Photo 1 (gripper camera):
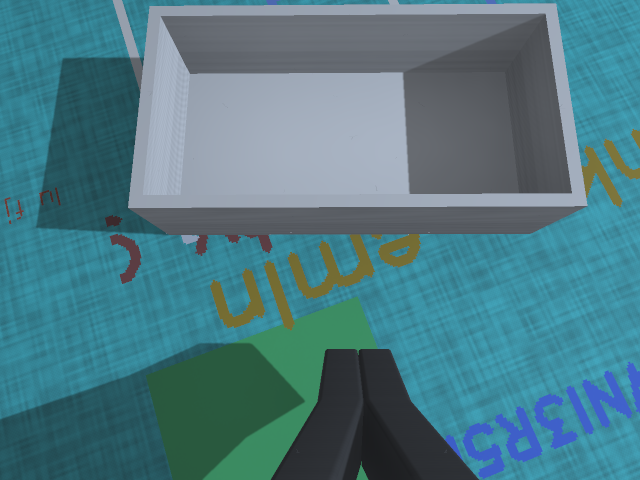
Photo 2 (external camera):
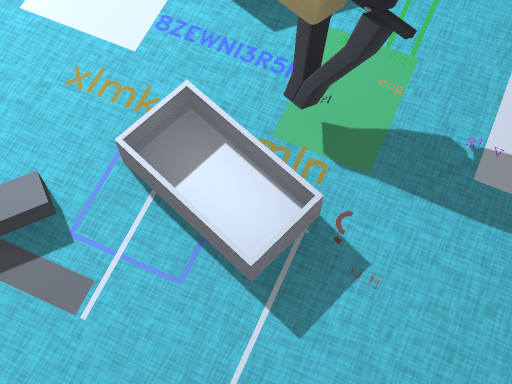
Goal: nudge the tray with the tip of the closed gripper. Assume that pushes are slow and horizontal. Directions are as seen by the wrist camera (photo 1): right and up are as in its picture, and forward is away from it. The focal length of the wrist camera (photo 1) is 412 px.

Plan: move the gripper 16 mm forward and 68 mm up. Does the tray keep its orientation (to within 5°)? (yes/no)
yes

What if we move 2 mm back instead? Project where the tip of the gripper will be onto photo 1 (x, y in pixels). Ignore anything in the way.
(357, 384)

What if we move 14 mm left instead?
(310, 381)

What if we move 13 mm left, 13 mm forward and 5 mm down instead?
(311, 383)

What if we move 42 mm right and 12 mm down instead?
(502, 423)

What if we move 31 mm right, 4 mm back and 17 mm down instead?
(468, 446)
